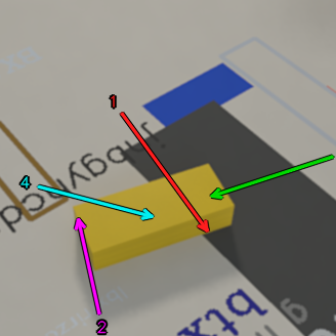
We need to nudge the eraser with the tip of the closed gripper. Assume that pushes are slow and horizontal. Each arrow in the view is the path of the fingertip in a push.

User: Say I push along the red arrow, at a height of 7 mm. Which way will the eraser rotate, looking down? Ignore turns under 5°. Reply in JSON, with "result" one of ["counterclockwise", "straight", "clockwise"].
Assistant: {"result": "clockwise"}
